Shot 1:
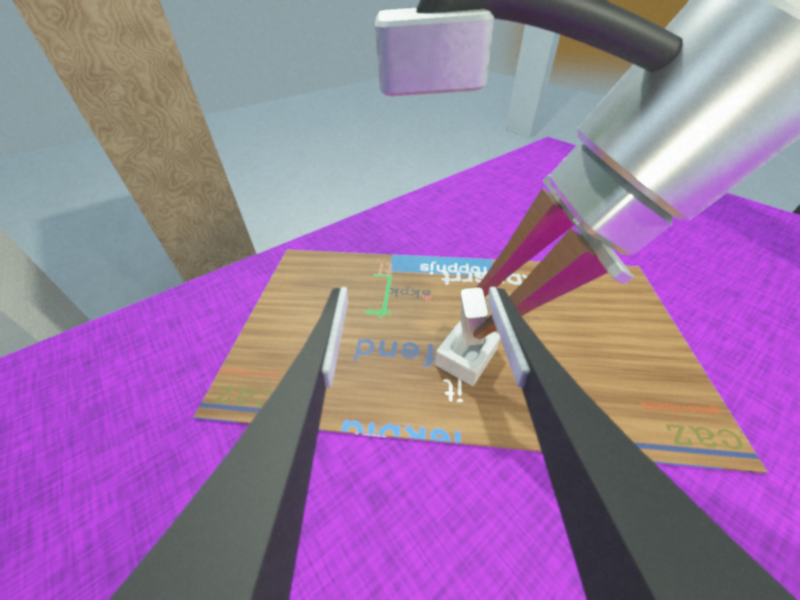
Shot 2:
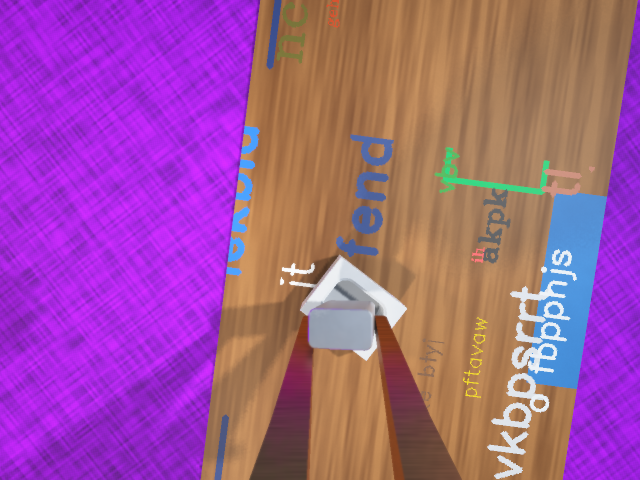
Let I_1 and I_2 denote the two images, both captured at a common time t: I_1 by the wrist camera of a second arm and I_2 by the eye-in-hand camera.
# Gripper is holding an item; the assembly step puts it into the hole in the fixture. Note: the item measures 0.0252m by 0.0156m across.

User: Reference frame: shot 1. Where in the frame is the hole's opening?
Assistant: (469, 342)

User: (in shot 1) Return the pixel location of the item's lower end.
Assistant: (471, 331)

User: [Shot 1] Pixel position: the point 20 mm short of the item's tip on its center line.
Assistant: (472, 318)

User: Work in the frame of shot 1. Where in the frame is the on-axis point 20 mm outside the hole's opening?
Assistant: (472, 327)

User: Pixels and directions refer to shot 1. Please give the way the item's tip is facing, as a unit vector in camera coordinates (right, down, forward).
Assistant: [0.14, 0.58, 0.80]

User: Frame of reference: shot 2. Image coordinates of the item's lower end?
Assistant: (349, 316)

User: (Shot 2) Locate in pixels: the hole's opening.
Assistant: (353, 309)

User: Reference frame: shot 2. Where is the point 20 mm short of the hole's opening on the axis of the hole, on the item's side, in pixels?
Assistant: (356, 318)

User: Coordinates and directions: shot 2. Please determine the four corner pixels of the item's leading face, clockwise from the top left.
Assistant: (326, 300), (374, 301), (374, 332), (325, 330)

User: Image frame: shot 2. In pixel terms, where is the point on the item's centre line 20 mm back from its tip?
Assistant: (345, 321)

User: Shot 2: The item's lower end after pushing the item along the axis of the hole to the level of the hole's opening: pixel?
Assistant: (347, 307)

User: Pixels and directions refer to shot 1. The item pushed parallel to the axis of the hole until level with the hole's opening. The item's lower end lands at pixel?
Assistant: (468, 346)

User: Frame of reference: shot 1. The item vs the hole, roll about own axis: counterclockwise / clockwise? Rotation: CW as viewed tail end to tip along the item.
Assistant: Counterclockwise

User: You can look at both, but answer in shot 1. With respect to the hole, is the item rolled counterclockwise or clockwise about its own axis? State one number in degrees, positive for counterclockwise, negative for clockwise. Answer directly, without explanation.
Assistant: 38

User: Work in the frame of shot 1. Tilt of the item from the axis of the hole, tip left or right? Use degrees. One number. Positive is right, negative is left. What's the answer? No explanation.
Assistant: 4

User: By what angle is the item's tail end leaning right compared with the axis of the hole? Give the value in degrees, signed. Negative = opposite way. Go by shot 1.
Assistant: -4

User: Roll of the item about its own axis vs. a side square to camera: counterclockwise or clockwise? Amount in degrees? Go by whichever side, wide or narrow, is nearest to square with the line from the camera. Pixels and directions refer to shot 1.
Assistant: Counterclockwise, 13°

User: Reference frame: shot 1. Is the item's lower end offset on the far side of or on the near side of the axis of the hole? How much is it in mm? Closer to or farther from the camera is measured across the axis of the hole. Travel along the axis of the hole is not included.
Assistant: Near side, 3.5 mm

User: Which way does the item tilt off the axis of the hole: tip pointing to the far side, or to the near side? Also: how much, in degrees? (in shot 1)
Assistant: Far side, 11°

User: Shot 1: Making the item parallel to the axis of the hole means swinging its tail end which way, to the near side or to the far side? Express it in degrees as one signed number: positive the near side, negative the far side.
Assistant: -11
